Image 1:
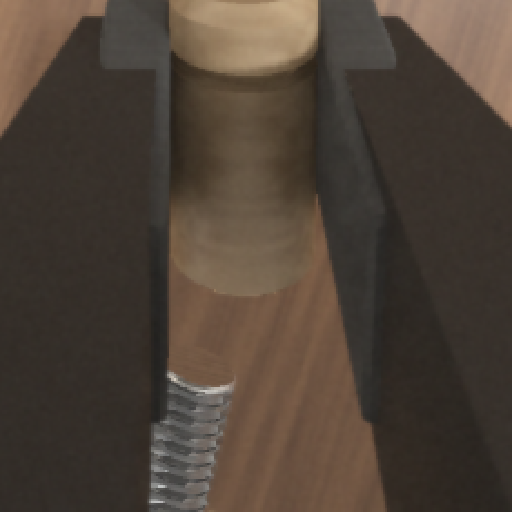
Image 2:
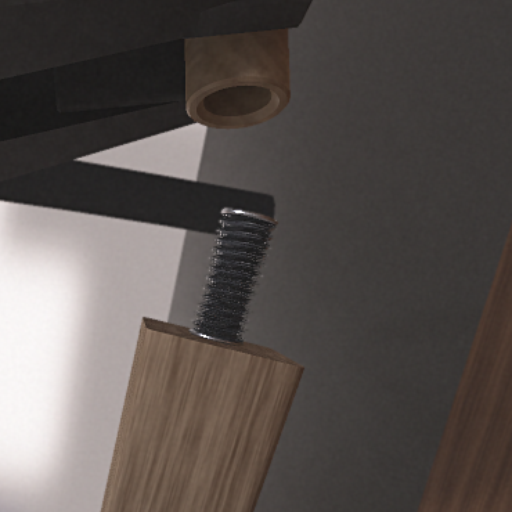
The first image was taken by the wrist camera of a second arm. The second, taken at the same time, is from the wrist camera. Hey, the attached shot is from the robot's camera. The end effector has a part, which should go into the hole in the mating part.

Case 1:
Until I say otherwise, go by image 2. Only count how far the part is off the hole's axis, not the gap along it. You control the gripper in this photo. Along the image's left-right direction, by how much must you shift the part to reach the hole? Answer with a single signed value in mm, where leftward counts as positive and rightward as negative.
+1 mm

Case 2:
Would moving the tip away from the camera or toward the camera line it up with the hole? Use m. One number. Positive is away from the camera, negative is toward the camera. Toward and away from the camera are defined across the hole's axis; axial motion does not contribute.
-0.004

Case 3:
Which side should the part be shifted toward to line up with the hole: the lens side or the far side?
the lens side

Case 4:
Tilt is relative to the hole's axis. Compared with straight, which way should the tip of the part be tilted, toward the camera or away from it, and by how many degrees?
Away from the camera, 11.0°

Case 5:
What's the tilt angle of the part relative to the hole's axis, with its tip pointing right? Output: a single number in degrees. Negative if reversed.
17.0

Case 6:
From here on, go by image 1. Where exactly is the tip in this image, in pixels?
(197, 365)

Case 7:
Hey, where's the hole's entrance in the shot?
(242, 250)

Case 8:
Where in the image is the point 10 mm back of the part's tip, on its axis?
(171, 477)

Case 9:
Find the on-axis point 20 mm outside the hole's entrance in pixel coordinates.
(240, 451)

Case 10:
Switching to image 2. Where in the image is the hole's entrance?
(237, 106)

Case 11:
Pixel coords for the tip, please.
(250, 215)

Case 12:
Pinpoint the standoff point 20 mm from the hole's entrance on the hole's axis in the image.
(241, 257)

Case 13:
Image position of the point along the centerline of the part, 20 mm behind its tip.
(210, 357)

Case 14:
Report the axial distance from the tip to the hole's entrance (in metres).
0.013

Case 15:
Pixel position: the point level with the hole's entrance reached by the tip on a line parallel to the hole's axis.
(247, 121)

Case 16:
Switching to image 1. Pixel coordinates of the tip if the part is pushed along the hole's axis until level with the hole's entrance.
(197, 235)

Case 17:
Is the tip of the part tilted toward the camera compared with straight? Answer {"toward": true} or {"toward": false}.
{"toward": false}

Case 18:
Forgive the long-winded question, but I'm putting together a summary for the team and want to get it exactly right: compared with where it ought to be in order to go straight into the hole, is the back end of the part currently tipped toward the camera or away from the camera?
Toward
